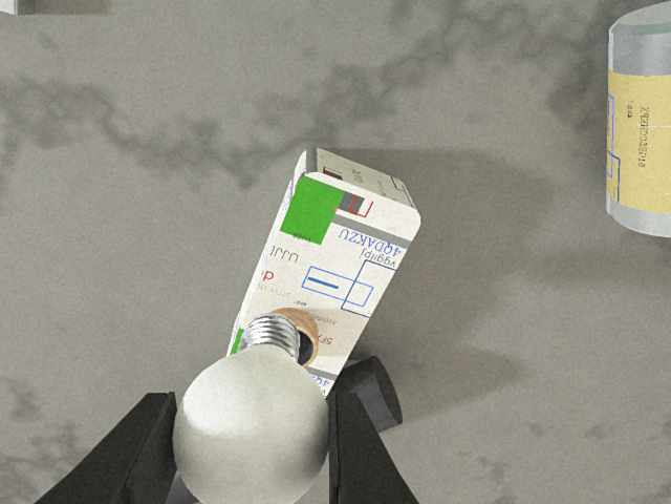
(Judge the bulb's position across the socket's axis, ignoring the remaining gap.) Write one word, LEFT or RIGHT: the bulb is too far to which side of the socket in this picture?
LEFT
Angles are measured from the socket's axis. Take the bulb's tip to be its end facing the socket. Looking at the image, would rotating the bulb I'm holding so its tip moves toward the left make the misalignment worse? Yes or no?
No
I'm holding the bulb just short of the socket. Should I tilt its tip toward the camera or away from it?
Toward the camera.
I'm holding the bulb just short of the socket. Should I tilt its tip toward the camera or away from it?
Toward the camera.
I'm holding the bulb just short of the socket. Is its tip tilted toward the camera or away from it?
Away from the camera.
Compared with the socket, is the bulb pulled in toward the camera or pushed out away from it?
Pulled in
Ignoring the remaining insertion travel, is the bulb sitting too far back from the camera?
No.
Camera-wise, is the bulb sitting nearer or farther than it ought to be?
nearer
